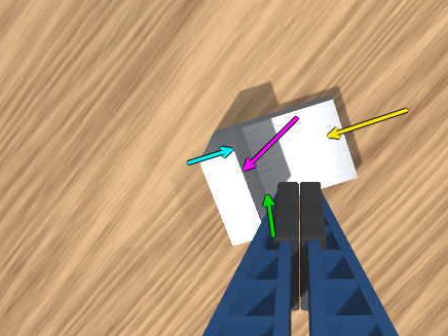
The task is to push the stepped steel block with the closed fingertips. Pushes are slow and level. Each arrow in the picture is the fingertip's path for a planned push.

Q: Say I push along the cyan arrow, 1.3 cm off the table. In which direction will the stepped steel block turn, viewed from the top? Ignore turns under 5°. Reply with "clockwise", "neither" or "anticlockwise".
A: clockwise
